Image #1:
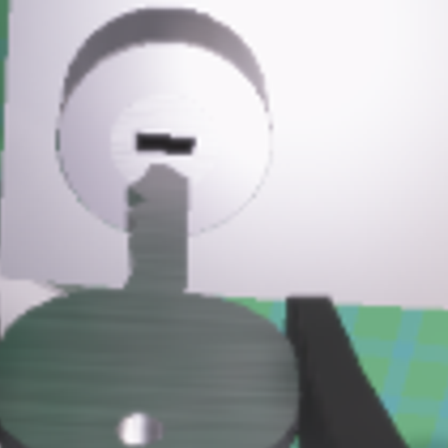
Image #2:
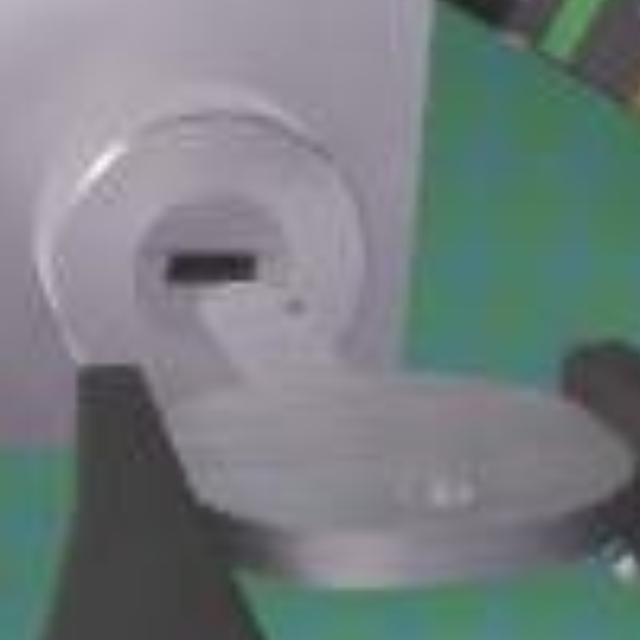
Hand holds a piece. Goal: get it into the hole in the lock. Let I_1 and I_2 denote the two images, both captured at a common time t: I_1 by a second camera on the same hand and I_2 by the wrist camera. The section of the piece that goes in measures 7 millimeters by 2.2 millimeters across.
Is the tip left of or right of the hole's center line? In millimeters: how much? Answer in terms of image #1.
Left, 0.6 mm
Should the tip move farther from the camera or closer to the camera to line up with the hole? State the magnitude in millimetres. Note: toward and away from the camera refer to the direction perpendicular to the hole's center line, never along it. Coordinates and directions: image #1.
Closer, 0.1 mm
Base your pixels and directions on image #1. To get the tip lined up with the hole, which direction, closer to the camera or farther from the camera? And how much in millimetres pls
Closer, 0.1 mm
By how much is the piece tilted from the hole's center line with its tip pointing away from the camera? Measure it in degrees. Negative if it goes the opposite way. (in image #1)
-2
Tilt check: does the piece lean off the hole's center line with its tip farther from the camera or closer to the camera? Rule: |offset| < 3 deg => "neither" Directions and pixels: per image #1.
neither
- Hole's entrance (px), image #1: [164, 143]
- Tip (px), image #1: [159, 172]
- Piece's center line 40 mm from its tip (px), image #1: [145, 382]
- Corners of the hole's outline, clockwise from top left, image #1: [134, 131], [196, 136], [194, 156], [133, 151]
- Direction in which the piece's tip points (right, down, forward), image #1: [0.06, -0.36, 0.93]
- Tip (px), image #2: [238, 294]
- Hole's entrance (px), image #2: [212, 268]
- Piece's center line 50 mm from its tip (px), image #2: [437, 525]
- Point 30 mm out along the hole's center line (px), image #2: [296, 396]
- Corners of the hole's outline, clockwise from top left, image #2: [168, 253], [258, 253], [255, 283], [166, 283]
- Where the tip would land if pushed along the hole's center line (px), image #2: [220, 266]
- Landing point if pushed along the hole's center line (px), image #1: [159, 144]
